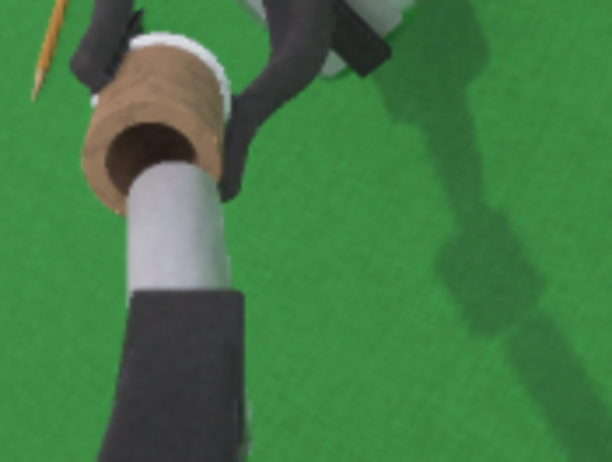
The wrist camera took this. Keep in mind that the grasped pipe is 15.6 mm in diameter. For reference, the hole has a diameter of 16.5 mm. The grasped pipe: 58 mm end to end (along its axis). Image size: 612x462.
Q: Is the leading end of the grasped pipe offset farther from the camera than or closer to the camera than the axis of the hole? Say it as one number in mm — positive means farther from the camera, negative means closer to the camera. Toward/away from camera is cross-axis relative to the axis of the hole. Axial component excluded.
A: 2.1

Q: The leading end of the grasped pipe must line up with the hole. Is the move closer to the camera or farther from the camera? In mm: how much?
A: 2.1 mm closer
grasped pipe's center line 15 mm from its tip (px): x=177, y=251
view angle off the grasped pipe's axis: 32 degrees
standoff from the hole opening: 8.4 mm
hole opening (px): x=151, y=164
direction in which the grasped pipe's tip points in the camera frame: [-0.11, -0.33, 0.94]

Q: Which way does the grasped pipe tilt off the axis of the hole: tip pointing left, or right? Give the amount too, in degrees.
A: 5 degrees left
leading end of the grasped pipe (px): x=174, y=201
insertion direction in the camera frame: [-0.03, -0.29, 0.96]
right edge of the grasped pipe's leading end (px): x=219, y=205
